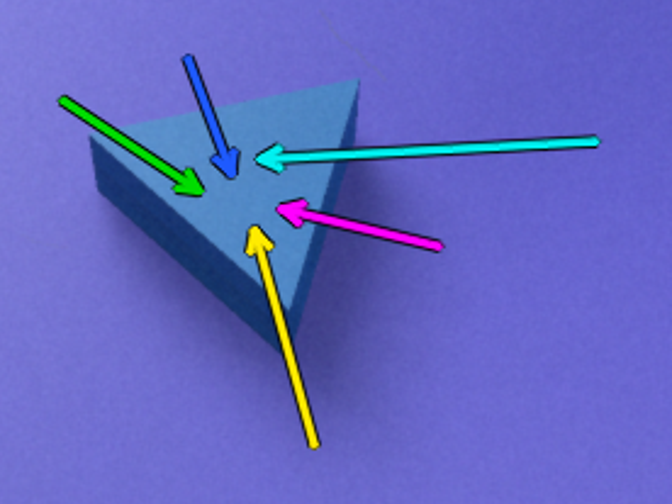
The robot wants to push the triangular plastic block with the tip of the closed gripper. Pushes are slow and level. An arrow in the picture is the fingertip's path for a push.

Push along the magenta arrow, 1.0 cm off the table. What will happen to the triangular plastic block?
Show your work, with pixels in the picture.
The push goes from (438, 246) to (282, 209).
In the picture, it goes mostly left.
The center of mass is at (246, 199).
The push's line passes through the center of mass.
Pushing left, through the center of mass, slides it with almost no turn.
Answer: It slides along with almost no turn.
